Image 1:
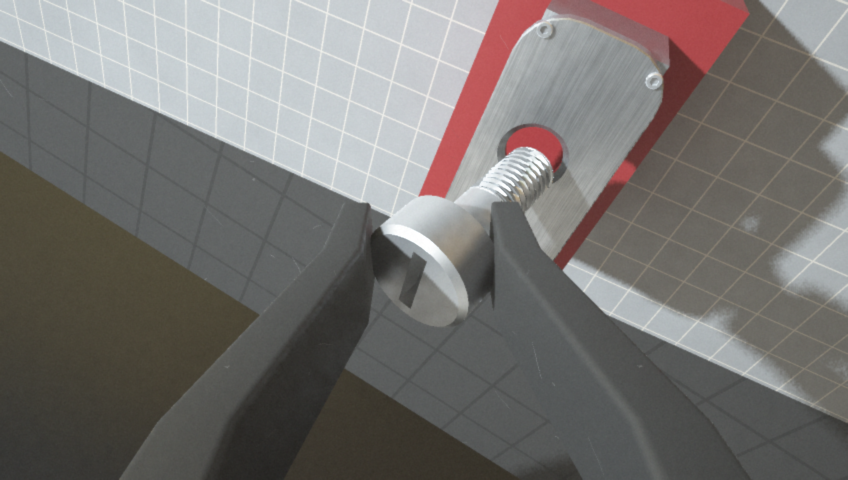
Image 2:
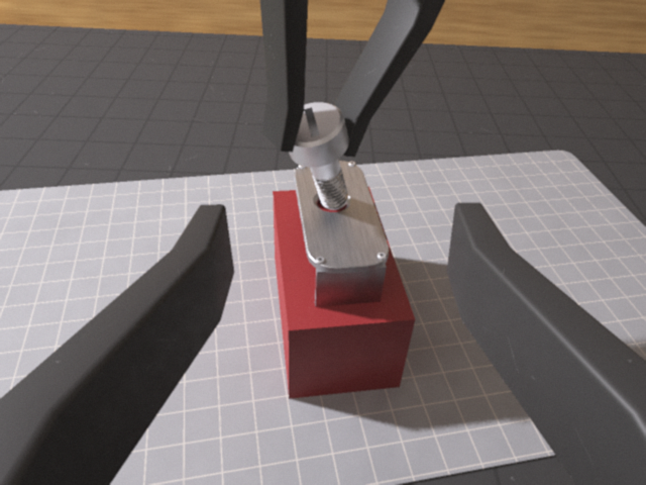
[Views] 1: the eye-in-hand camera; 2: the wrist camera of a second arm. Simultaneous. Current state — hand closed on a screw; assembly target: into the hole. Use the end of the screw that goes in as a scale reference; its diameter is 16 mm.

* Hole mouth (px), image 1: (532, 156)
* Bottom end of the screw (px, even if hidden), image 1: (530, 169)
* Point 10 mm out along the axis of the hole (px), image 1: (526, 172)
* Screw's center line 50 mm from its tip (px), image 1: (431, 263)
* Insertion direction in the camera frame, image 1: [0.33, -0.57, 0.76]
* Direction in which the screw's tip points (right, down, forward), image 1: [0.61, -0.54, 0.58]
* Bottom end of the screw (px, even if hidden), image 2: (335, 199)
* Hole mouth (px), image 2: (332, 200)
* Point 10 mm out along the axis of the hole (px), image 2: (333, 185)
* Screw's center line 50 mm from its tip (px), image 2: (315, 133)
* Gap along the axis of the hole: 3 mm
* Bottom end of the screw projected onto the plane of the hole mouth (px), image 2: (335, 203)
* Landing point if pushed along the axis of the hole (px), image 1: (532, 165)

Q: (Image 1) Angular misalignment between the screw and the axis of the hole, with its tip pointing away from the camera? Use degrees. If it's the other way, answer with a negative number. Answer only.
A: -8

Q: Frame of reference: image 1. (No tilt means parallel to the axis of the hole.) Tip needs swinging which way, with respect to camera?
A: Away from the camera.

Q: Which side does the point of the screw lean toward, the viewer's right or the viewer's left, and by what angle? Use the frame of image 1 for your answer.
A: The viewer's right, 17°

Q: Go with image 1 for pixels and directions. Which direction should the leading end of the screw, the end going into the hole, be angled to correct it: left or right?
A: left

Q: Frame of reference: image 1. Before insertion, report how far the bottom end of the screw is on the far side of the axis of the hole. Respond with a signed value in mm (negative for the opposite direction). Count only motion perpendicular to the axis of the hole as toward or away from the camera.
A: 3

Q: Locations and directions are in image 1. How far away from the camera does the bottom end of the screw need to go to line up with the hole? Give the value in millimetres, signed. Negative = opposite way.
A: -3

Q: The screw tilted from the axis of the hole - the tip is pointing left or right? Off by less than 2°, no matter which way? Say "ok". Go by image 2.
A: Right

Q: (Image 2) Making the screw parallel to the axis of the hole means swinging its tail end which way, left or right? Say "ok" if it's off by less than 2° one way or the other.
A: Right
